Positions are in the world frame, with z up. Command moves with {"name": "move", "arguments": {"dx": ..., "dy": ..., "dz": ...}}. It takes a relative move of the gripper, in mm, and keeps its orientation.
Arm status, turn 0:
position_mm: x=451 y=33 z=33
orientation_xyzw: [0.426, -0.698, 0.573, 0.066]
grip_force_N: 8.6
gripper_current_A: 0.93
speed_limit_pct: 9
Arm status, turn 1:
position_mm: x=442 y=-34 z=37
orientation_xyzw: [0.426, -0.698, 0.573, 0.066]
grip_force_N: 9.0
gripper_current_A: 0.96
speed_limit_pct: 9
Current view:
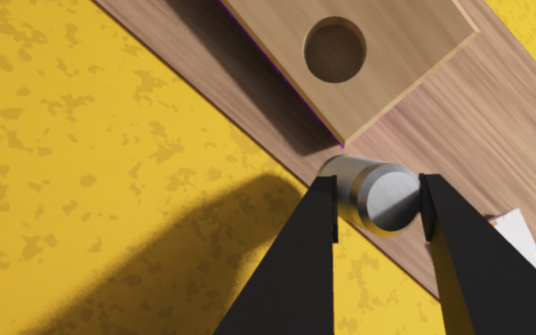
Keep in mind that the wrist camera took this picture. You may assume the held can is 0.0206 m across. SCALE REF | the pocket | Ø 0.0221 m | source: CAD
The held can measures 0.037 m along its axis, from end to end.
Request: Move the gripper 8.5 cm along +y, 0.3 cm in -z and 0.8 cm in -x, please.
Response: {"name": "move", "arguments": {"dx": -8, "dy": 85, "dz": -3}}
